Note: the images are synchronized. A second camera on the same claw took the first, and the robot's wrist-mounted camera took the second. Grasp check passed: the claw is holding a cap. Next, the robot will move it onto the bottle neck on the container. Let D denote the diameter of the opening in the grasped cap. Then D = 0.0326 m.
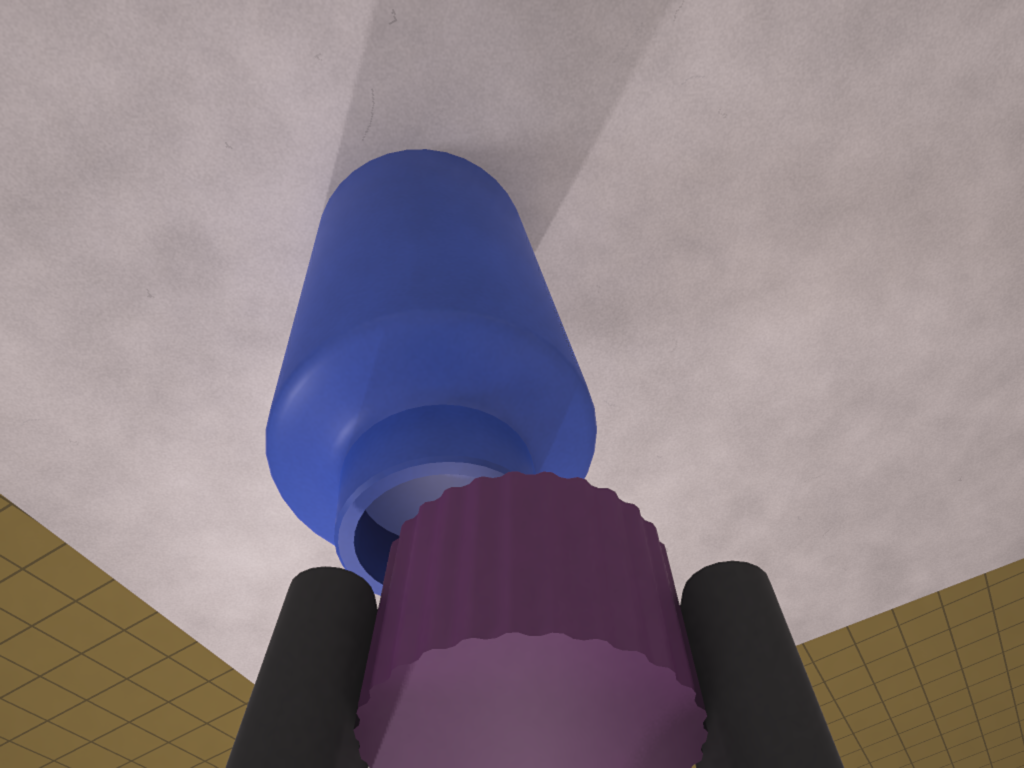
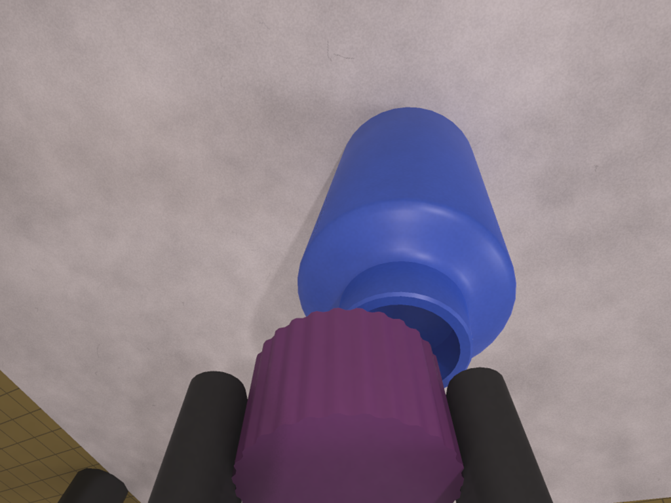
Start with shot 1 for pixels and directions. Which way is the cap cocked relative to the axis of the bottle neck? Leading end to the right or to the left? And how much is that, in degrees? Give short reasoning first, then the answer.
Leading end at (527, 578)
20 mm back along its center line: (530, 717)
If it were straight, that would be at (554, 718)
The difference has a component of 24.1 px to the left
At about 8.84 px/mm, that's 24.1 / 8.84 = 2.7 mm
Its back end leans asin(2.7 / 20) = 8° that way, so its leading end points to the right
=> Right, 8°
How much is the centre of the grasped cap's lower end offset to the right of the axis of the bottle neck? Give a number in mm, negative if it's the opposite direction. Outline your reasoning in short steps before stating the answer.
Leading end at (527, 578), bottle neck at (442, 540)
Gap along the axis ≈ 9.3 mm
Pushed straight on, it lands at (518, 529)
Its miss has a component of 76.1 px to the right
Scale that way ≈ 6.78 px/mm
Offset = 76.1 / 6.78 = 11.2 mm
=> 11.2
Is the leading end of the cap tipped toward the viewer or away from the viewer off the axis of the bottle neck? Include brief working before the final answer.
Leading end at (527, 578)
20 mm back along its center line: (530, 717)
If it were straight, that would be at (554, 718)
The difference has a component of 3.2 px toward the viewer
At about 4.82 px/mm, that's 3.2 / 4.82 = 0.7 mm
Its back end leans asin(0.7 / 20) = 2° that way, so its leading end points away from the viewer
=> Away
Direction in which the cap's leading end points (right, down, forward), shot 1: [0.01, -0.54, 0.84]
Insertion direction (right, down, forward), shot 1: [-0.13, -0.56, 0.82]
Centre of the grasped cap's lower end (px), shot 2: (346, 378)
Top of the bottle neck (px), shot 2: (401, 350)
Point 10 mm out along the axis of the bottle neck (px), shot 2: (400, 384)
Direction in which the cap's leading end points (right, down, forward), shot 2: [0.01, -0.54, 0.84]
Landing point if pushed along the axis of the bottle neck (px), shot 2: (351, 347)
